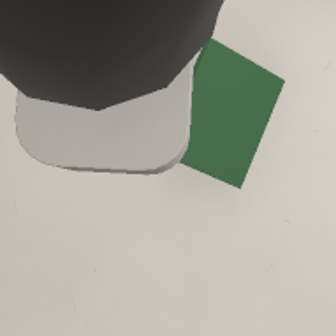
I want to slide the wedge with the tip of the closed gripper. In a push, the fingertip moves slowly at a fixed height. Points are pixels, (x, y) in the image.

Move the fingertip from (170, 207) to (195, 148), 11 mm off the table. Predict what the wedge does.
It slides along with almost no turn.

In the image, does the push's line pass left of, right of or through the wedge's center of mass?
Through it

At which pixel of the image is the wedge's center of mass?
(212, 110)

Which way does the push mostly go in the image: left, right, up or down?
up
